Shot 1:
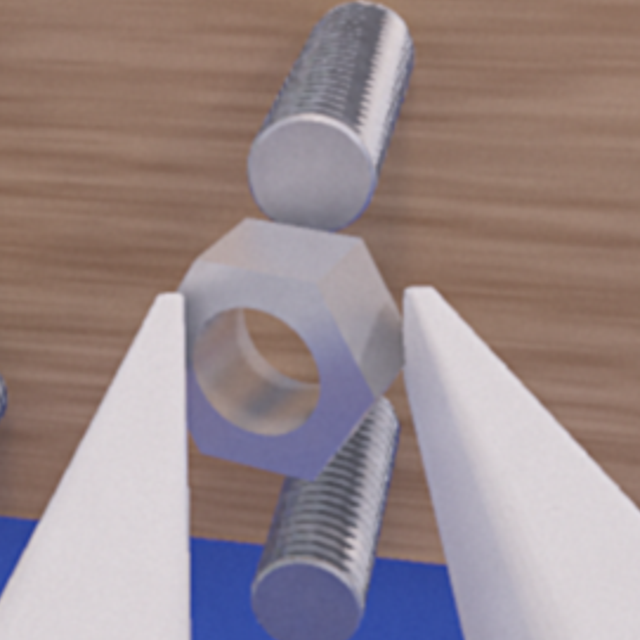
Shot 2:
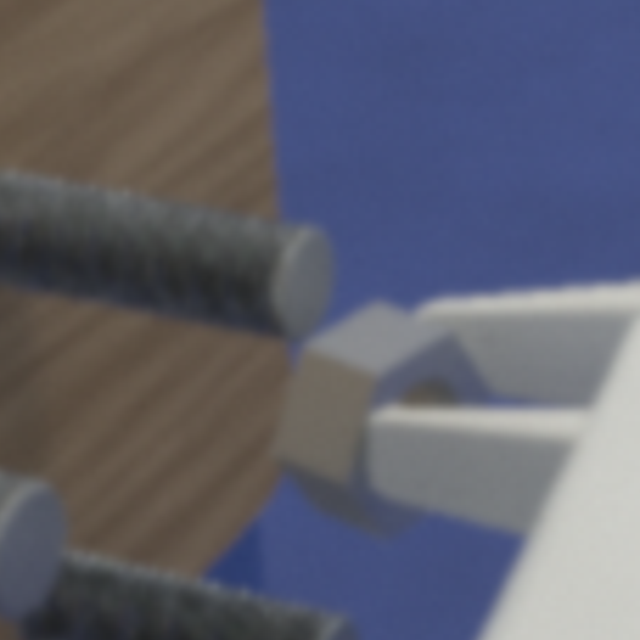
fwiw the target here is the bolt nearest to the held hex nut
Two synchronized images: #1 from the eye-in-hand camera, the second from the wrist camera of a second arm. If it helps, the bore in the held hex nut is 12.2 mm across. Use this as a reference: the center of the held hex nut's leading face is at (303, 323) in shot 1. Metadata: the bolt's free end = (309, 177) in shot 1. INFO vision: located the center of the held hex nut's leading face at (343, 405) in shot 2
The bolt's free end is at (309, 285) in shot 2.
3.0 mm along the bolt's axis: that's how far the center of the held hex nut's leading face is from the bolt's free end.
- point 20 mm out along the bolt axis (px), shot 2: (493, 320)
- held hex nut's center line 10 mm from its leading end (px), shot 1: (256, 370)
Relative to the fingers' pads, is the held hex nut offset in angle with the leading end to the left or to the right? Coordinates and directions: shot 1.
right
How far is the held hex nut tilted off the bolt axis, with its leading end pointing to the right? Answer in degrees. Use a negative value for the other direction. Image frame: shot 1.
+15
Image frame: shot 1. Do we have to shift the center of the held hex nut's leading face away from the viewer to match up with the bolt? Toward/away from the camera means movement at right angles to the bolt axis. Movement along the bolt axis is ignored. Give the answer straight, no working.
no
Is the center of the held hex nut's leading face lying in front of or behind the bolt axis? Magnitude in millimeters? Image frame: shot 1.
13 mm behind
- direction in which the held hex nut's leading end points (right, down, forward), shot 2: [-0.80, -0.29, 0.53]
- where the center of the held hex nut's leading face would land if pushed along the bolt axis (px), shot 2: (317, 399)
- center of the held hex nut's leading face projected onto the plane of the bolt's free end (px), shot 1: (308, 309)
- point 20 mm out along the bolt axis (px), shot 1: (271, 270)
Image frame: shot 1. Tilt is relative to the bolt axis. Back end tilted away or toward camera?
away
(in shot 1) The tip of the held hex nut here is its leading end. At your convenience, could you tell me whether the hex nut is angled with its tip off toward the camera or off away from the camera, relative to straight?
Toward
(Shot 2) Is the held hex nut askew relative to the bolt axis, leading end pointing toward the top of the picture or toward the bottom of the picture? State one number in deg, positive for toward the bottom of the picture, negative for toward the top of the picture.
-8
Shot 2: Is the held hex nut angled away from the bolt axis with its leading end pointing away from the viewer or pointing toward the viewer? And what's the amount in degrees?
13° away
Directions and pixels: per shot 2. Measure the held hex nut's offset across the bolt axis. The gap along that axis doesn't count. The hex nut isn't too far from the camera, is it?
Yes, it is.
